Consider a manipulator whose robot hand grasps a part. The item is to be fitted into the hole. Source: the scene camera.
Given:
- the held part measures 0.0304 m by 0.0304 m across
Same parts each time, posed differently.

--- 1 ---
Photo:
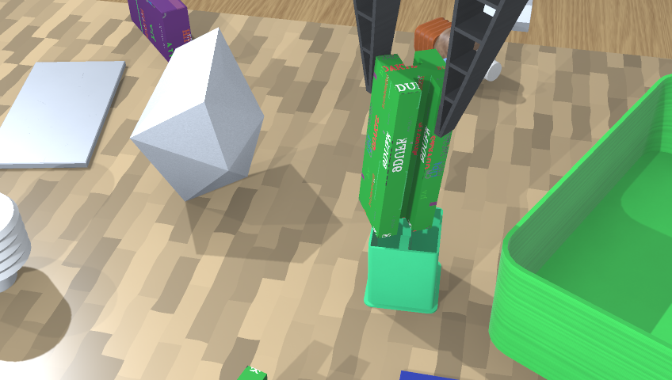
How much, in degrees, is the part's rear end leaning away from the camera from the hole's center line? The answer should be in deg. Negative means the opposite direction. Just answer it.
-3
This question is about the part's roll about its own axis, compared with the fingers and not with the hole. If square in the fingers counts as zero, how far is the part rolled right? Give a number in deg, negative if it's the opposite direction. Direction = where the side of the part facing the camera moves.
-27
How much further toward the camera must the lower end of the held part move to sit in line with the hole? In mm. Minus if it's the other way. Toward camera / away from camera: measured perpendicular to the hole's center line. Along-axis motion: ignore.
3
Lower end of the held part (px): (394, 213)

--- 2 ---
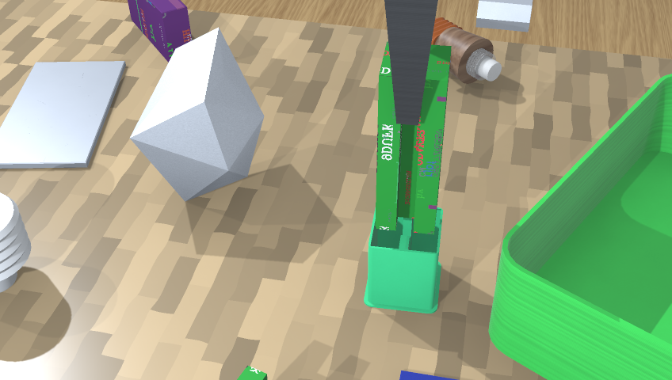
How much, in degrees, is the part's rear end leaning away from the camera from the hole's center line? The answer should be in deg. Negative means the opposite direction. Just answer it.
0
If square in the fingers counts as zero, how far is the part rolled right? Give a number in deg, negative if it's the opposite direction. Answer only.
0
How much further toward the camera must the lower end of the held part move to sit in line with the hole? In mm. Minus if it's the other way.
0
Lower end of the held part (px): (407, 212)

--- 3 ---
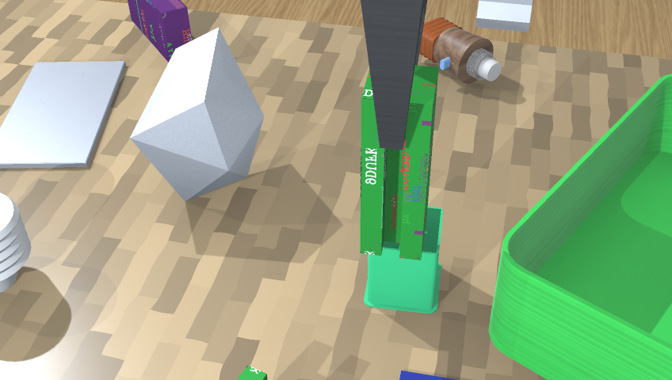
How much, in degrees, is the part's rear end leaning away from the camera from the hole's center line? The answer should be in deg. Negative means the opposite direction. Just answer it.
0
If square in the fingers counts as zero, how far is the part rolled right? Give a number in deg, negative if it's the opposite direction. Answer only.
0
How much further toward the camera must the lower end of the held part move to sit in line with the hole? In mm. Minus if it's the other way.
-19
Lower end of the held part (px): (394, 236)

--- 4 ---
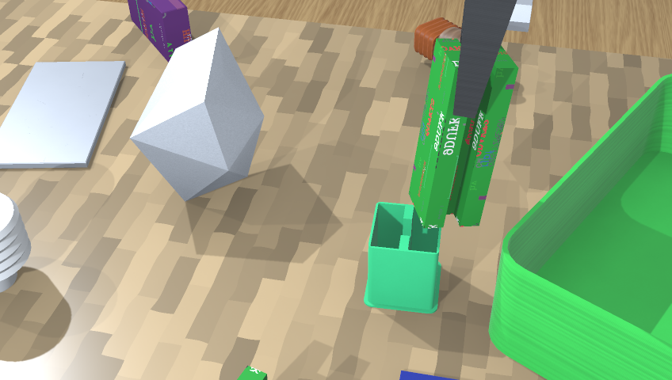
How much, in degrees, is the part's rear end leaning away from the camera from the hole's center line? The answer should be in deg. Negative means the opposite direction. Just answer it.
5
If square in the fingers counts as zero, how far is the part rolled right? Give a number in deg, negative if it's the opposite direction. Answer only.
20
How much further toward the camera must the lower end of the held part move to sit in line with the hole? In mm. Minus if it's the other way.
7
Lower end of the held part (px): (443, 209)

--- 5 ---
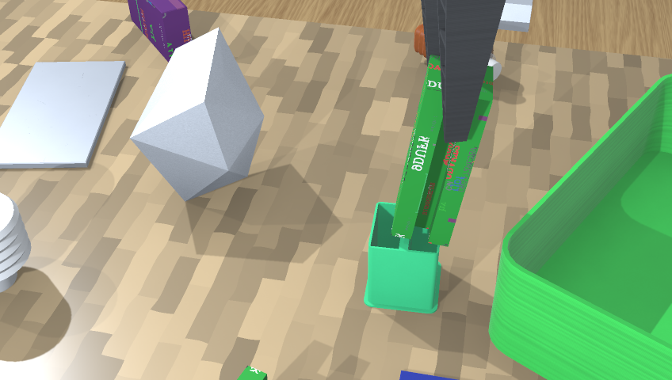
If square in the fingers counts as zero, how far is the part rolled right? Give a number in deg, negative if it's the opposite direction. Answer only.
-14
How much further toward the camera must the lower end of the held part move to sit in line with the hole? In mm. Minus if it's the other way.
2
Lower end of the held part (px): (421, 221)

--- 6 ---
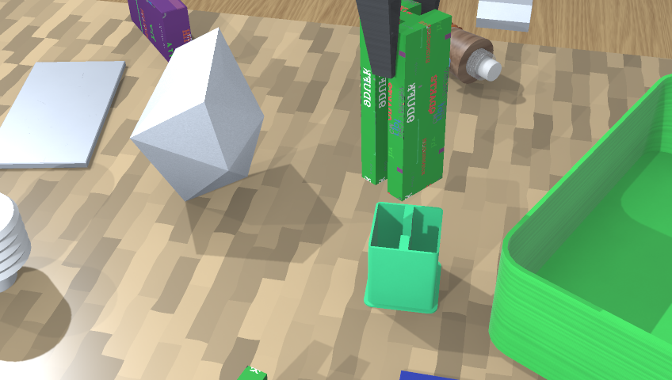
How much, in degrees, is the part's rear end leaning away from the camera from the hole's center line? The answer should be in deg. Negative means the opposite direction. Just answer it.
4
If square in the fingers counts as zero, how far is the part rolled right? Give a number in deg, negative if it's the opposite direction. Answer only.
-18
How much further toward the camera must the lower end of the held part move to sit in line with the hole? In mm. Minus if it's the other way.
15
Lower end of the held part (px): (401, 177)

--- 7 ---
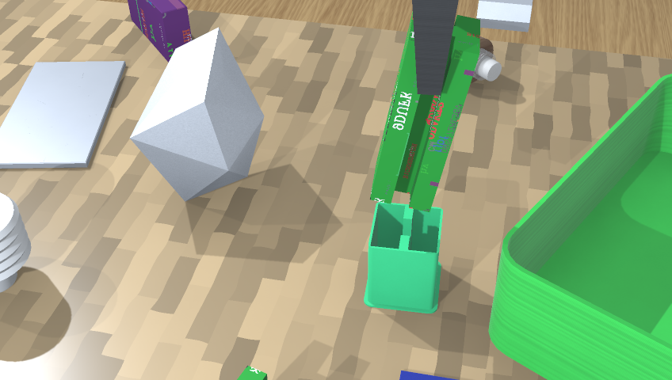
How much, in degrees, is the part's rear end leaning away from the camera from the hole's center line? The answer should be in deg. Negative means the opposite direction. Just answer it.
-1
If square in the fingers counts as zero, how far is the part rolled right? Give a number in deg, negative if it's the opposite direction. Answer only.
0
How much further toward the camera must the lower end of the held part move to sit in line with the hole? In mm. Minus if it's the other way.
-3
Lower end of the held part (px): (402, 186)

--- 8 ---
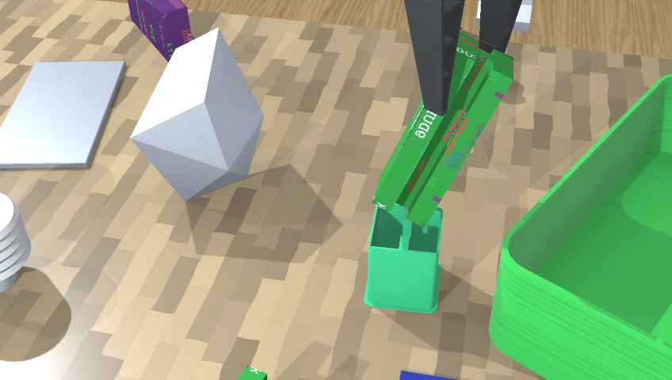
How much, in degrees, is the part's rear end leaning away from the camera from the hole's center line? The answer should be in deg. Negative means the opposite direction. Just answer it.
9
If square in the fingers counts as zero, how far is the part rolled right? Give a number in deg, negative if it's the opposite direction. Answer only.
25
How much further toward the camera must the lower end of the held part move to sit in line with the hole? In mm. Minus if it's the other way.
8
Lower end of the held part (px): (401, 201)
